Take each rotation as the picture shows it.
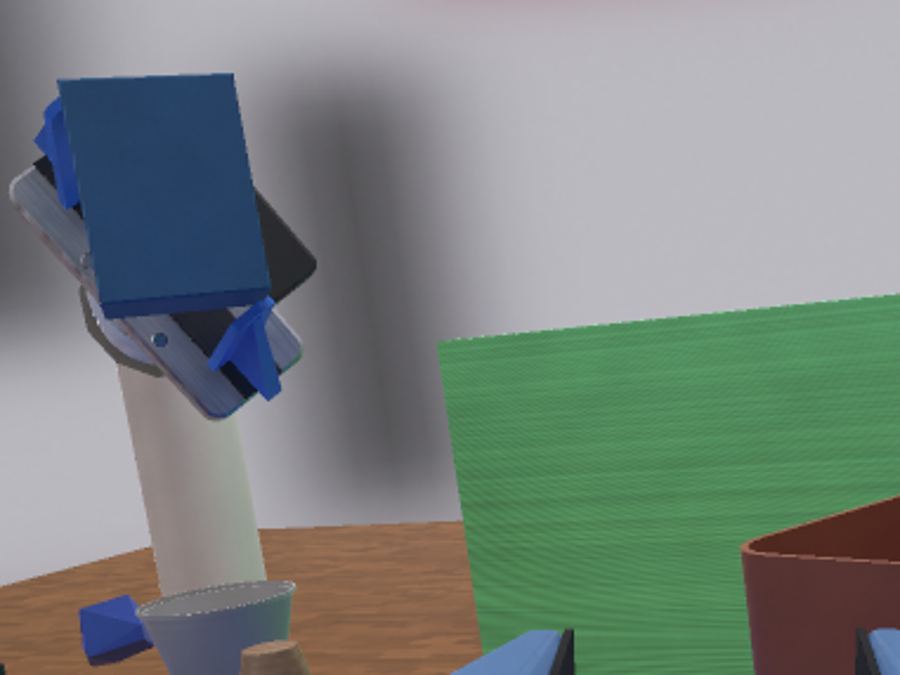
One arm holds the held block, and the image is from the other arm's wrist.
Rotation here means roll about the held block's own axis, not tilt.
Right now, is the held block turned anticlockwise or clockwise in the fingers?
clockwise
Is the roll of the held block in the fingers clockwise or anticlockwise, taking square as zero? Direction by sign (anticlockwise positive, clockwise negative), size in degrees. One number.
-32
